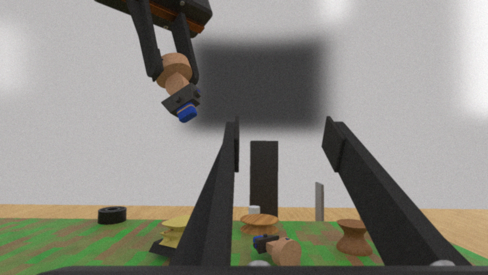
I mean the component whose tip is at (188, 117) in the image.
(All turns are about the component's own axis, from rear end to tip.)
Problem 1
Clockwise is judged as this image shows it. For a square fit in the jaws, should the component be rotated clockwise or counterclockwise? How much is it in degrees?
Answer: counterclockwise, 24°

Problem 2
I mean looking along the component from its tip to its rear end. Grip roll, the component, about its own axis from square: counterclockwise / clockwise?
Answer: clockwise

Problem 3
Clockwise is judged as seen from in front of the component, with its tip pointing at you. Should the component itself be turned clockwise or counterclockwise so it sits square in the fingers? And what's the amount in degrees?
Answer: counterclockwise, 24°
